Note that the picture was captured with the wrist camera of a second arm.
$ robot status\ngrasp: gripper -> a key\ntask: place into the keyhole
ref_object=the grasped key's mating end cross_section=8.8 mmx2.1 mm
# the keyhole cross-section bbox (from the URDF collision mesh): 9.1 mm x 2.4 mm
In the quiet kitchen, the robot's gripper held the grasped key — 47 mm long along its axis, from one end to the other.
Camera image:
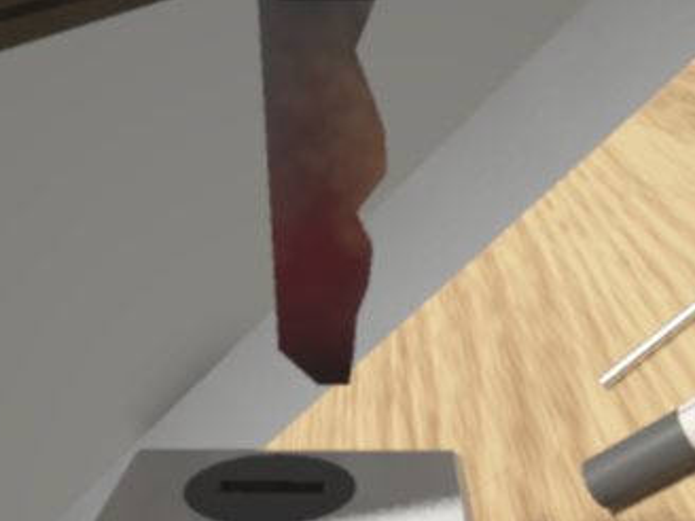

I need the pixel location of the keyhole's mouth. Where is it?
[270, 487]
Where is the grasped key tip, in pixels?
[334, 380]
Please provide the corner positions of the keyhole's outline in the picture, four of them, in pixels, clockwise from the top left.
[219, 481], [324, 481], [322, 493], [215, 493]
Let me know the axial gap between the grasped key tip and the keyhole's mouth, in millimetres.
8.9
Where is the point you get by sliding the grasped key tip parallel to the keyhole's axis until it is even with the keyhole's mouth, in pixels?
[336, 479]
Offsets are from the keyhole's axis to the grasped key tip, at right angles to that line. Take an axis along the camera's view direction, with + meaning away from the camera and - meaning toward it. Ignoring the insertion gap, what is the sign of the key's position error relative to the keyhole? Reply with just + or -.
+
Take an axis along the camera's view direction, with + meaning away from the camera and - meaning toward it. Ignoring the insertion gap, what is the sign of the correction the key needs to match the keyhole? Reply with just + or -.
-
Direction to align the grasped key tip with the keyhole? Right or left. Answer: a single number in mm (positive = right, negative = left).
-5.7
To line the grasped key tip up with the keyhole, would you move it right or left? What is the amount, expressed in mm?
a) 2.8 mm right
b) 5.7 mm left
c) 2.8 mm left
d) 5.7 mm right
b
